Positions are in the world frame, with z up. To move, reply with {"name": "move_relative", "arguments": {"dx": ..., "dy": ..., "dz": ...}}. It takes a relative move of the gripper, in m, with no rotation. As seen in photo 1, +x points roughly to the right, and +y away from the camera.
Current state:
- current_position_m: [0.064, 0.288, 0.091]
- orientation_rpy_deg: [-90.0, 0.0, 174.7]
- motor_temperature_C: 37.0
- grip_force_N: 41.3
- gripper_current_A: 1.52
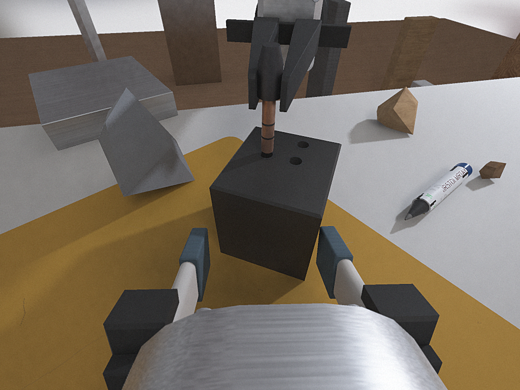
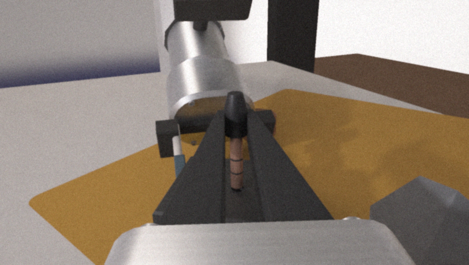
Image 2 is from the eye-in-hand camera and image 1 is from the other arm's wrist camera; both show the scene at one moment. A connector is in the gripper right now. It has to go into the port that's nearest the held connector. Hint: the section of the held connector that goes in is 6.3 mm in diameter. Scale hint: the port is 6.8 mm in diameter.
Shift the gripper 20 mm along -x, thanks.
{"name": "move_relative", "arguments": {"dx": -0.020, "dy": 0.000, "dz": 0.000}}
